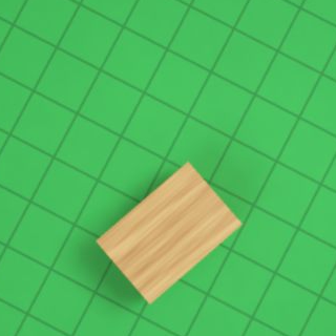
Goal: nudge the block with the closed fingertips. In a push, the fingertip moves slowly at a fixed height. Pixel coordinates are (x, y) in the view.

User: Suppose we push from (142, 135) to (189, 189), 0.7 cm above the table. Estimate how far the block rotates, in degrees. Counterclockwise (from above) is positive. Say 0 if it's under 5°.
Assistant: -27
